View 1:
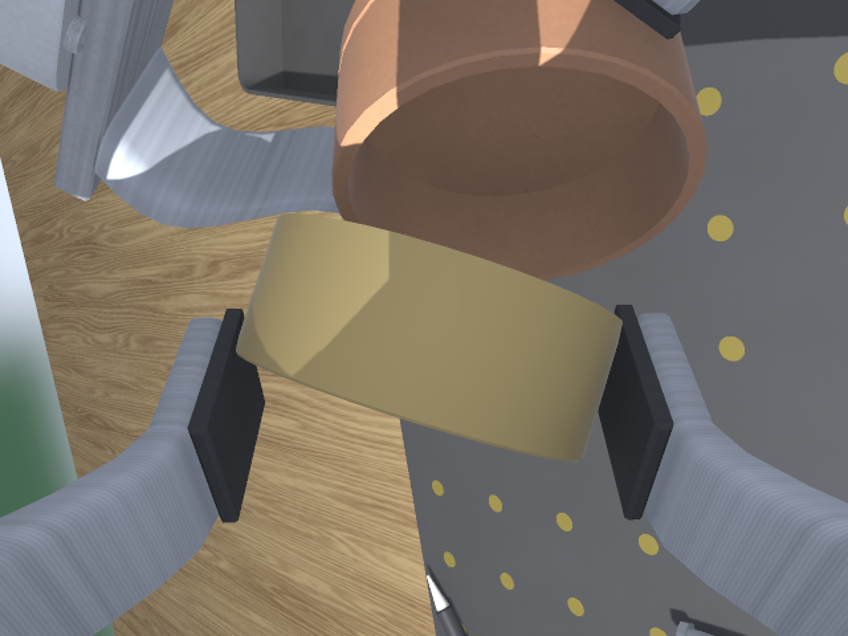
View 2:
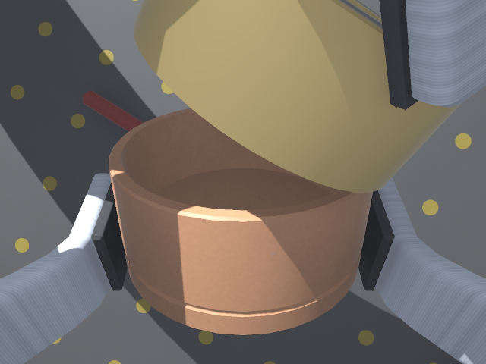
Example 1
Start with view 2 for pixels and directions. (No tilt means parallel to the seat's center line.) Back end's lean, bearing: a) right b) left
a
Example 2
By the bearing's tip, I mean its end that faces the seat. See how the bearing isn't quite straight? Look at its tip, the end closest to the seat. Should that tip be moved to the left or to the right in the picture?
Right
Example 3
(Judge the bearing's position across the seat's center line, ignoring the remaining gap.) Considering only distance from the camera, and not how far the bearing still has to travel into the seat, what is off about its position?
It is too close to the camera
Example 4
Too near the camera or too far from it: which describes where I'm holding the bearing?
Too near the camera.
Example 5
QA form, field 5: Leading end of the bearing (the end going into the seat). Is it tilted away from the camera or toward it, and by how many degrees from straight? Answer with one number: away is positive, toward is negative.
4°
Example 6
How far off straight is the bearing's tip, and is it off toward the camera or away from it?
4°, away from the camera
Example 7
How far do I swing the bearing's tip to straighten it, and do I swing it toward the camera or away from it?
4°, toward the camera
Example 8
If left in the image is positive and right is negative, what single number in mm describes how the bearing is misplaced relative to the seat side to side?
-4.6 mm
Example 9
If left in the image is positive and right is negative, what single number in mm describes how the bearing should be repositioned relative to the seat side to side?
+4.6 mm
